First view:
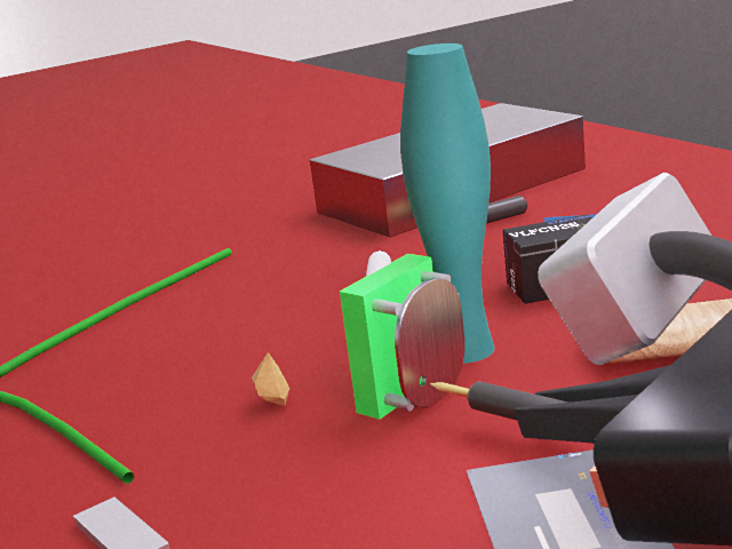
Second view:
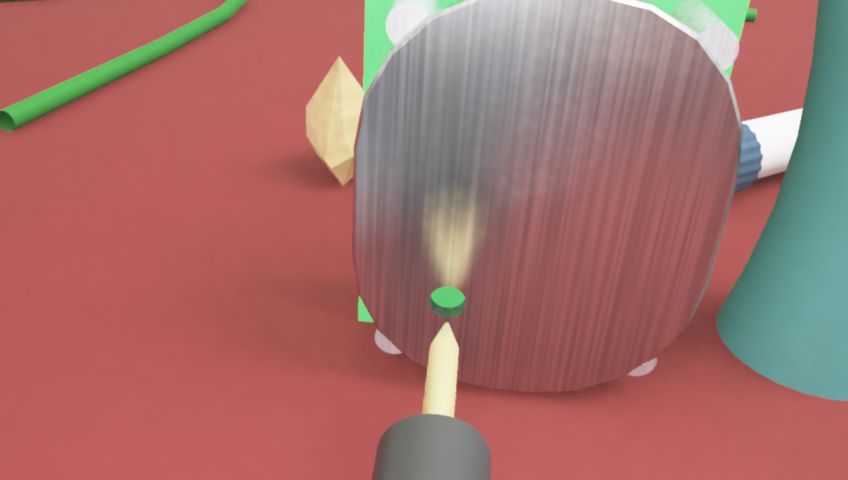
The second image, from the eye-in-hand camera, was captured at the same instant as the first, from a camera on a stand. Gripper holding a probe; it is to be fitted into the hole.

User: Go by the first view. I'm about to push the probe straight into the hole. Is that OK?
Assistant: Yes. It's lined up and straight, so push it straight in.
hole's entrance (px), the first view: [422, 380]
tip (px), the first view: [430, 383]
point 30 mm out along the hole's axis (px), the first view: [485, 396]
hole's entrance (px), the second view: [447, 302]
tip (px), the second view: [446, 323]
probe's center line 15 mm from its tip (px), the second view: [438, 407]
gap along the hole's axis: 4 mm
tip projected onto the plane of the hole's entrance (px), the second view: [448, 306]
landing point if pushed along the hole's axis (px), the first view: [423, 382]
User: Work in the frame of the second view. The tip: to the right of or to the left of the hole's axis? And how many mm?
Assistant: 0 mm
